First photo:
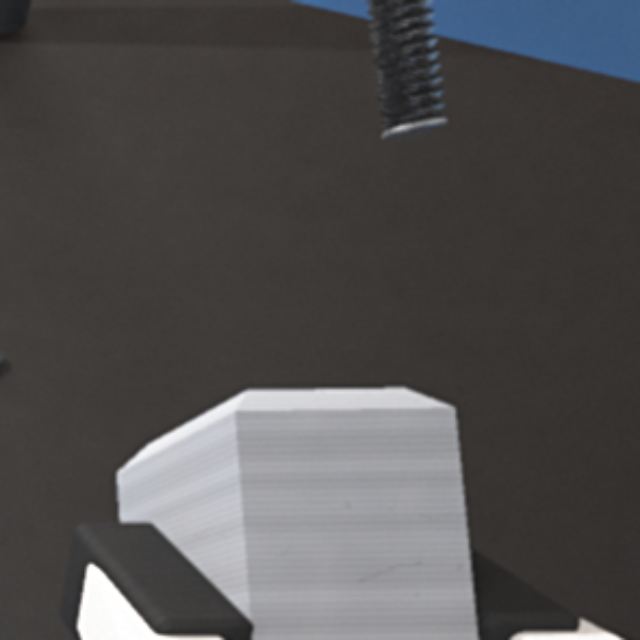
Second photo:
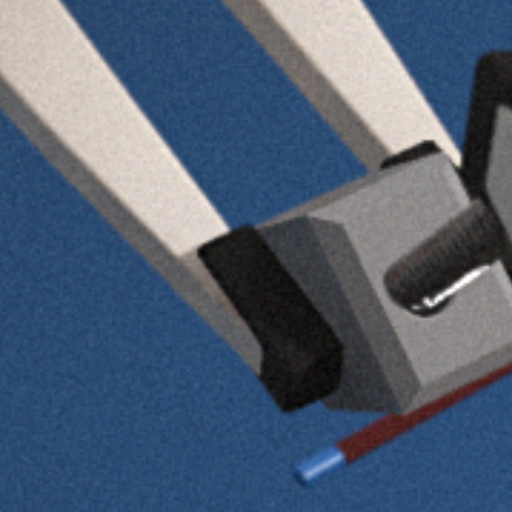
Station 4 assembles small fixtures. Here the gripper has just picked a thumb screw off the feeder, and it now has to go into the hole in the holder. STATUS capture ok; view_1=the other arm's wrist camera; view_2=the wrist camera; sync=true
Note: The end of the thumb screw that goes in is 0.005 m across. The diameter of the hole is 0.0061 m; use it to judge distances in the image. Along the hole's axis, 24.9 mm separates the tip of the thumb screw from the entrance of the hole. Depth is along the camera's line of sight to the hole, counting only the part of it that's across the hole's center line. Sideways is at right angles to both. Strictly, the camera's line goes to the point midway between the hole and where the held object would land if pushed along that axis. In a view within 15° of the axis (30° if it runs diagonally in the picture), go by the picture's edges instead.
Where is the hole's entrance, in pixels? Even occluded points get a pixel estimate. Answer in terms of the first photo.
(277, 420)
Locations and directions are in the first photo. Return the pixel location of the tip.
(414, 132)
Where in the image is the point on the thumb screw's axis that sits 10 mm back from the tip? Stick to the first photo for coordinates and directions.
(401, 17)
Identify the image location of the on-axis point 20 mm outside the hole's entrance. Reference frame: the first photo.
(260, 208)
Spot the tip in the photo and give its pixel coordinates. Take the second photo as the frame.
(408, 286)
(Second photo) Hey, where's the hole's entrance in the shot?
(424, 288)
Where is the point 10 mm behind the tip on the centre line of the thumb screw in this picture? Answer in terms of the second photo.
(461, 248)
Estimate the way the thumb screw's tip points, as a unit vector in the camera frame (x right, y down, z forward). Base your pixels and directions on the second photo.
[-0.13, 0.40, 0.91]
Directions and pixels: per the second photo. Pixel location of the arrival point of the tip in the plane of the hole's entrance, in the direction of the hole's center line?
(310, 298)
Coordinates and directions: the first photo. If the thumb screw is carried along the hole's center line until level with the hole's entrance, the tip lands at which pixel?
(441, 405)
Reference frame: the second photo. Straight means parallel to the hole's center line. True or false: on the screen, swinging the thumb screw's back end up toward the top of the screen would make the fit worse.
True
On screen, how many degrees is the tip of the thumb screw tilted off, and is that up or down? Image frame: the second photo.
15°, down
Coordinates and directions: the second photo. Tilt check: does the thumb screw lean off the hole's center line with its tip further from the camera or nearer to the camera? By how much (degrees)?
nearer, 6°
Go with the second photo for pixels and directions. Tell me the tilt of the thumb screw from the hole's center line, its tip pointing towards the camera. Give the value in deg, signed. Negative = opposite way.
6
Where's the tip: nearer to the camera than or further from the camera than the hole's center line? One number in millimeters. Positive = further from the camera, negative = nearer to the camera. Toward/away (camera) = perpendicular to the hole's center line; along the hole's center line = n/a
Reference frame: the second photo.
-13
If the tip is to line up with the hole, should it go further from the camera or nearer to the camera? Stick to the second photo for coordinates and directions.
further
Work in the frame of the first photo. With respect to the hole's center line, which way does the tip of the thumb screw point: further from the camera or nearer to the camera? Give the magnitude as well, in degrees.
further, 15°
